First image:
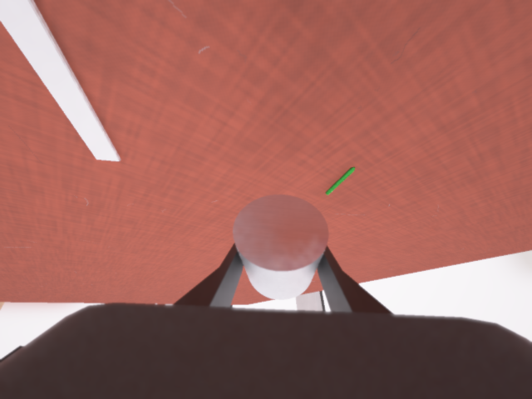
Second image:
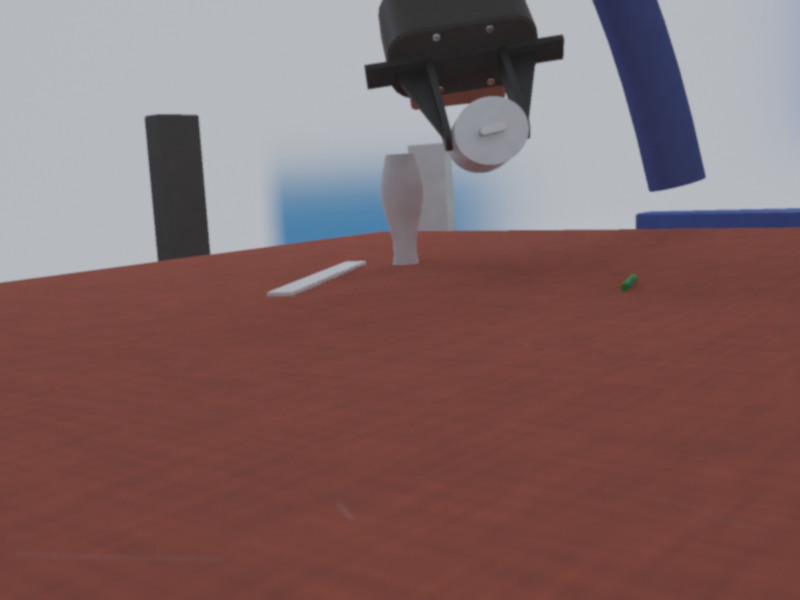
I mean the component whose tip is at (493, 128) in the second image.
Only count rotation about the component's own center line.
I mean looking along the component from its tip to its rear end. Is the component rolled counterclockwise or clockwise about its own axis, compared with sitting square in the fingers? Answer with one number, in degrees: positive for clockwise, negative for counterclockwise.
-4
